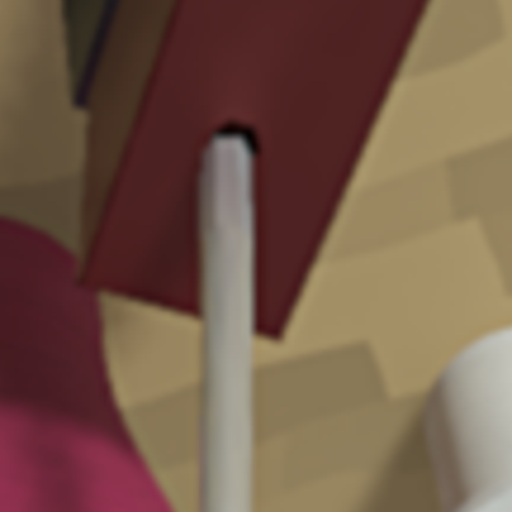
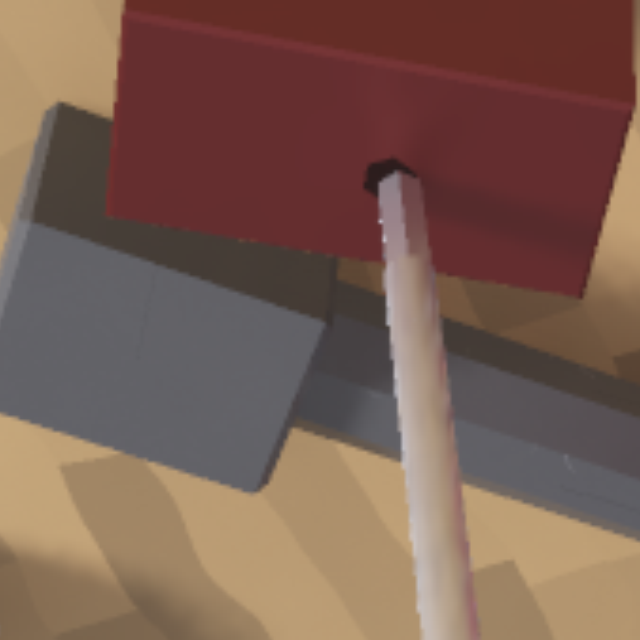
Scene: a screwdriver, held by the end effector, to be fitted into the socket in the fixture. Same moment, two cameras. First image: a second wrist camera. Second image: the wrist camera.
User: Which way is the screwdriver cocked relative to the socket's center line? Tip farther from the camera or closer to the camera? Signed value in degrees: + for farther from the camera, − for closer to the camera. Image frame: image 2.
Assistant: 1
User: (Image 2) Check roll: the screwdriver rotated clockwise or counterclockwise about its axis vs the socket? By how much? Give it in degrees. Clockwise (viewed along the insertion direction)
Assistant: 13 degrees counterclockwise
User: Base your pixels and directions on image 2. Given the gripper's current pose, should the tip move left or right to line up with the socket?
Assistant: left
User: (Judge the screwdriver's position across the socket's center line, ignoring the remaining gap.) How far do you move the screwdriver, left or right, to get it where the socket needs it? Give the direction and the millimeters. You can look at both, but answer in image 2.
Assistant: 1 mm left
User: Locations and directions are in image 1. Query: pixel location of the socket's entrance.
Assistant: (235, 143)
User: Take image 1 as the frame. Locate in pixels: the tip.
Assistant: (226, 153)
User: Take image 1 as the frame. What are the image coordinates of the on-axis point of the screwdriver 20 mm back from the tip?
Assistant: (226, 342)
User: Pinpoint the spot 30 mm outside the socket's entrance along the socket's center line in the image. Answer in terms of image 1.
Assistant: (237, 396)
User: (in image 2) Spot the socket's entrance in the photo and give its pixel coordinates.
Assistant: (389, 180)
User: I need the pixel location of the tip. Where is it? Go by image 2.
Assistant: (399, 190)
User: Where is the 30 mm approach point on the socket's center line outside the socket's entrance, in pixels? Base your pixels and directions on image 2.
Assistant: (368, 462)
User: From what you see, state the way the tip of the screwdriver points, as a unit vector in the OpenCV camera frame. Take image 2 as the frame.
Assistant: [-0.10, -0.78, 0.62]
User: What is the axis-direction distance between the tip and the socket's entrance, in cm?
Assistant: 0.0
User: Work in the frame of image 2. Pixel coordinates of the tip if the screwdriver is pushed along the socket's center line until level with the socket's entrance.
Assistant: (399, 187)
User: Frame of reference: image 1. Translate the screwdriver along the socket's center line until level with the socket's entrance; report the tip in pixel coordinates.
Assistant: (226, 151)
